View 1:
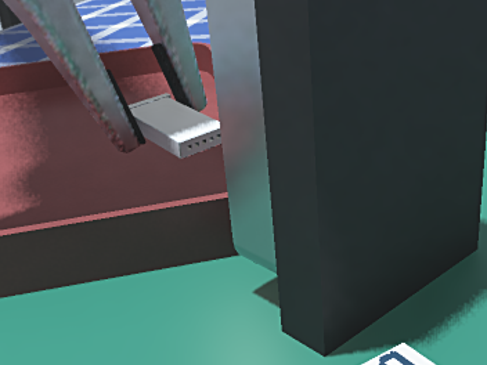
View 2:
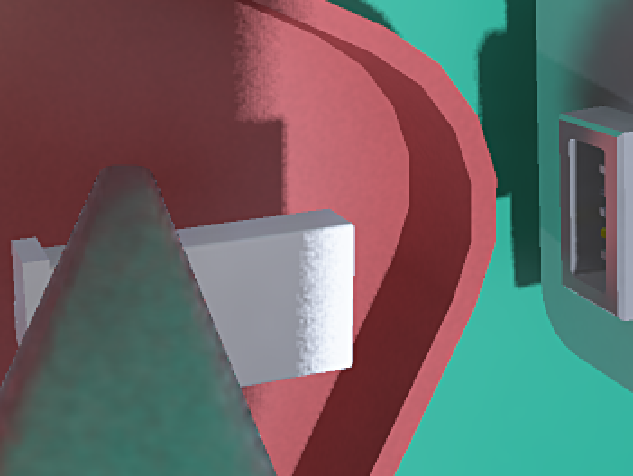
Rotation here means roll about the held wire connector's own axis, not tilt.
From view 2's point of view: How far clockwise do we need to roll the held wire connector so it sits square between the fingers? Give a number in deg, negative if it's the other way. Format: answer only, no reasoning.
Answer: 11.1

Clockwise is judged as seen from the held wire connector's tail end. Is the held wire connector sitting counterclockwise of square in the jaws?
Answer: yes
